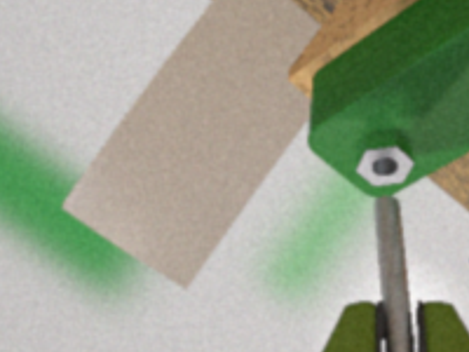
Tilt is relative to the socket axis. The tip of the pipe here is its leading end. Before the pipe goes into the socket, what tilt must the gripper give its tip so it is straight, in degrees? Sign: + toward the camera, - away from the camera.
-5°
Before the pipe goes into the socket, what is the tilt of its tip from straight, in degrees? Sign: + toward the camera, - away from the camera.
+5°
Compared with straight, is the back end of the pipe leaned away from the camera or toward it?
Away from the camera
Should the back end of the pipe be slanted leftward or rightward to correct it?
It should be slanted leftward.
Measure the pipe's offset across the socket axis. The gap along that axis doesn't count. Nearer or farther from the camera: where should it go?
nearer
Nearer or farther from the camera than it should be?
farther
